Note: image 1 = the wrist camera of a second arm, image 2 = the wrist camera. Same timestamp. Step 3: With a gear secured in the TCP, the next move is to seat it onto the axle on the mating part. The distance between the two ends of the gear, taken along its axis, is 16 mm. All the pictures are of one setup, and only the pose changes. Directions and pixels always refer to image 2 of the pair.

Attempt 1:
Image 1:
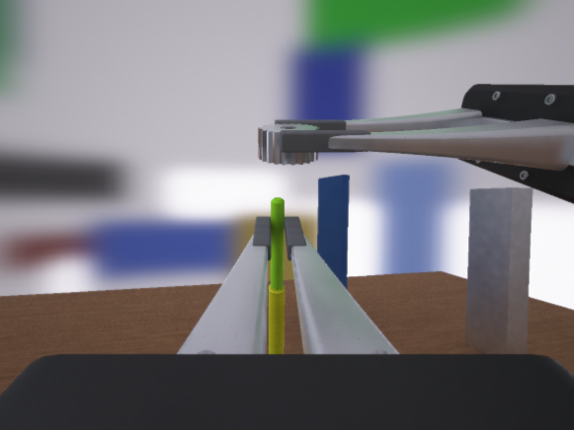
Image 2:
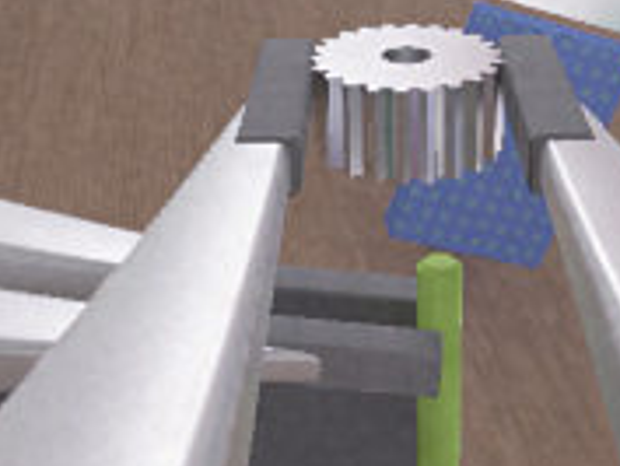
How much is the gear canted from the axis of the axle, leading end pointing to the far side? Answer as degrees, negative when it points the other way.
0
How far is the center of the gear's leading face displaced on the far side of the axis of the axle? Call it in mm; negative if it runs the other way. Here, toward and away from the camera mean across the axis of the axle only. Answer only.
-5.1
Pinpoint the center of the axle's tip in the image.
[439, 260]

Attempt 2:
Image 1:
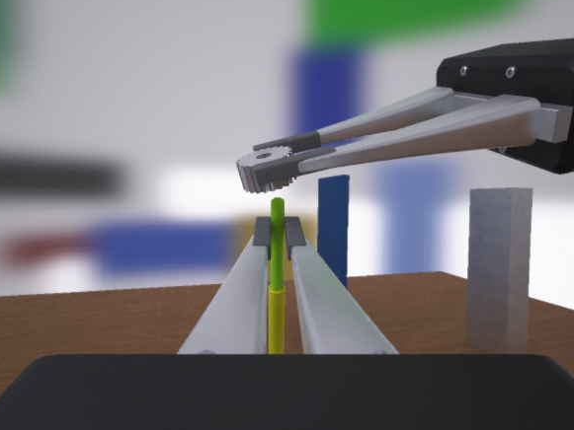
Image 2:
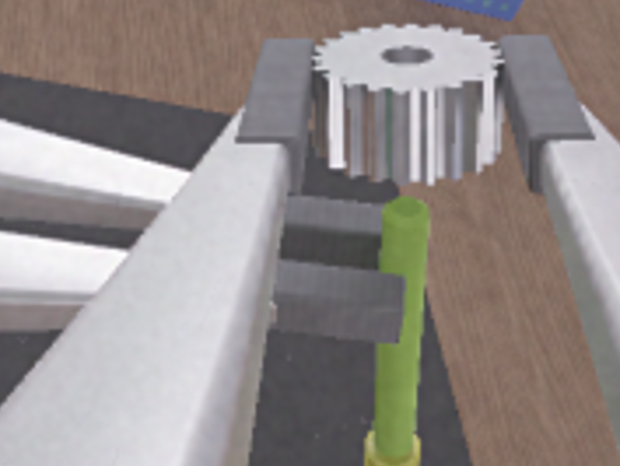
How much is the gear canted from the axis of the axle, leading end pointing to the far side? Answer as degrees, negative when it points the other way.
-13
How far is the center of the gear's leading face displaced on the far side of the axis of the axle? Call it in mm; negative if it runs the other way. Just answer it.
4.4
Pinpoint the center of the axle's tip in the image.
[406, 206]

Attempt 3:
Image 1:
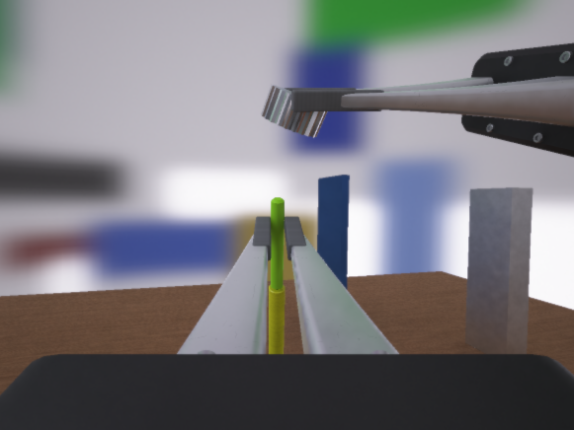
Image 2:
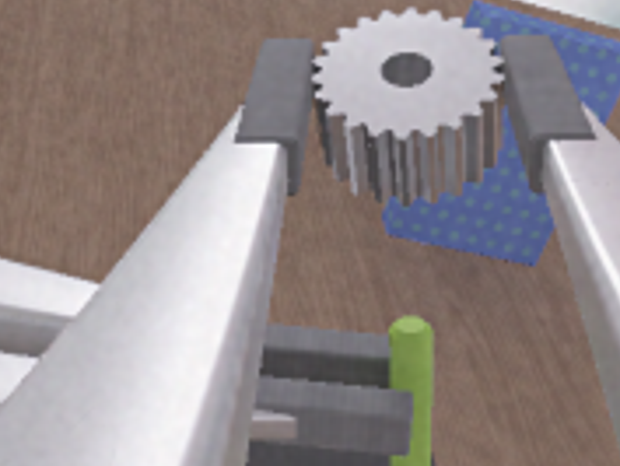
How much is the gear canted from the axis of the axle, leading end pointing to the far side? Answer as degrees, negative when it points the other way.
20
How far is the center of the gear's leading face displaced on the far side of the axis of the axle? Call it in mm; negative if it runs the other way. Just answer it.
-5.6
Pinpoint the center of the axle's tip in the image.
[410, 324]

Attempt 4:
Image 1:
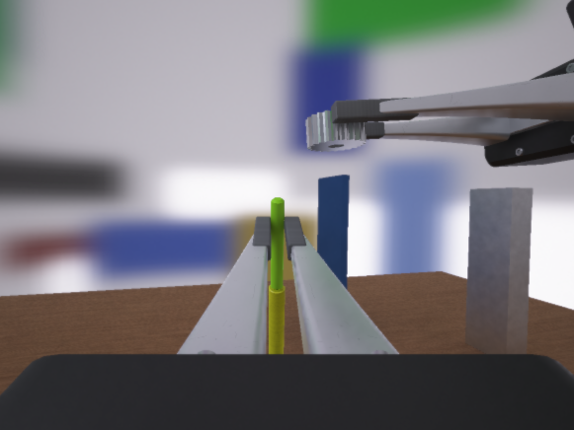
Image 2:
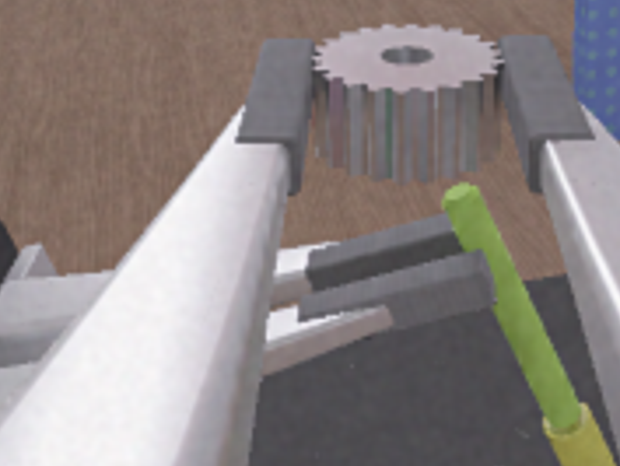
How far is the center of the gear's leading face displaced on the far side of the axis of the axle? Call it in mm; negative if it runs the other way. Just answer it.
-31.7
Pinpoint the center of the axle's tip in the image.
[457, 191]

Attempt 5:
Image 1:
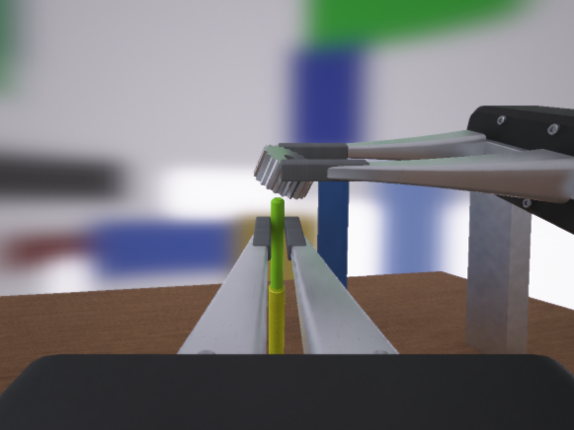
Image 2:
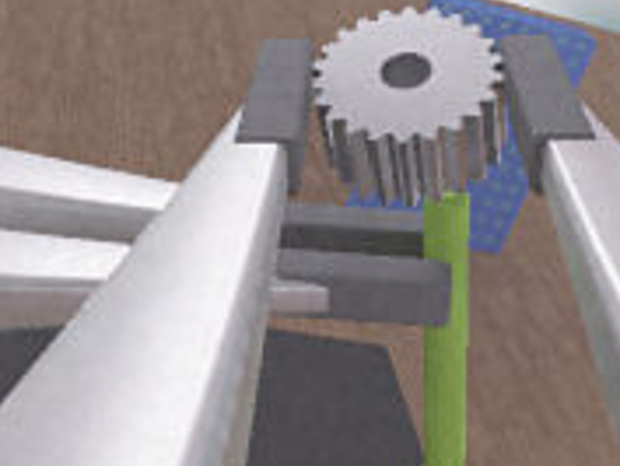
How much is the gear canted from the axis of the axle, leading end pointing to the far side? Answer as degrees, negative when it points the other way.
23
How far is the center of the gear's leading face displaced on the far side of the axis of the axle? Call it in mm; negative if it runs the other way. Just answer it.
-1.3
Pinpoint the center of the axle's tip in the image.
[446, 189]
